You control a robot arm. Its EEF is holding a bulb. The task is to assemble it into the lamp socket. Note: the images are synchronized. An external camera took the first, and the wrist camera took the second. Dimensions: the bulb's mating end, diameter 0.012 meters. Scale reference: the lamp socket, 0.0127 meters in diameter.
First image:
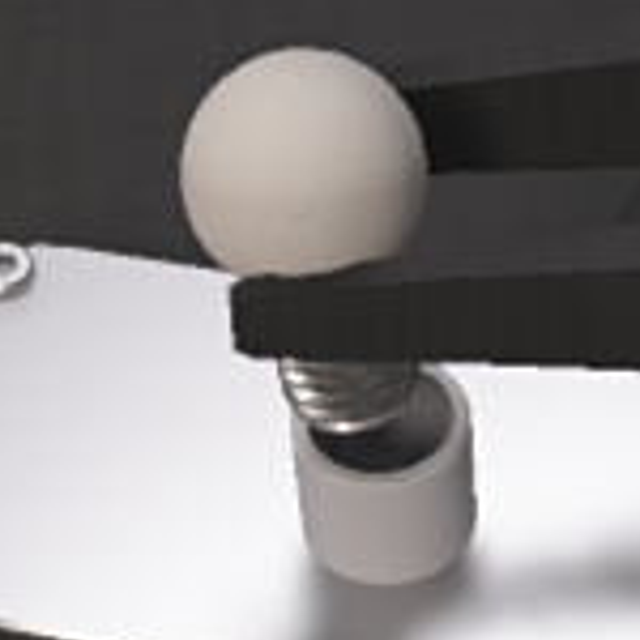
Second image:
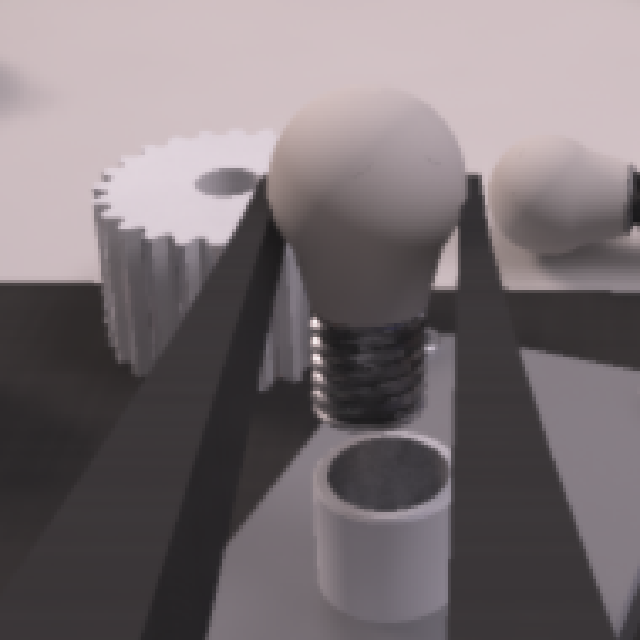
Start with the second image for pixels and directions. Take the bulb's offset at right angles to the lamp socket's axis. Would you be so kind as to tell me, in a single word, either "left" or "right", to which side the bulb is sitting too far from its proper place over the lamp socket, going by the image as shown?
left

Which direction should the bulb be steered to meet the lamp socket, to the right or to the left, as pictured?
It should be steered to the right.

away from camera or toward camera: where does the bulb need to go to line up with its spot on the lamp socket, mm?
toward camera, 2.2 mm

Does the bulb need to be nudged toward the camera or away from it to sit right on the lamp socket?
Toward it

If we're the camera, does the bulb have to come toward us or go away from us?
toward us

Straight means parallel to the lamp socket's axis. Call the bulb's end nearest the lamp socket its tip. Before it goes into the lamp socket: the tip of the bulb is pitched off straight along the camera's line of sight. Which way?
Toward the lens
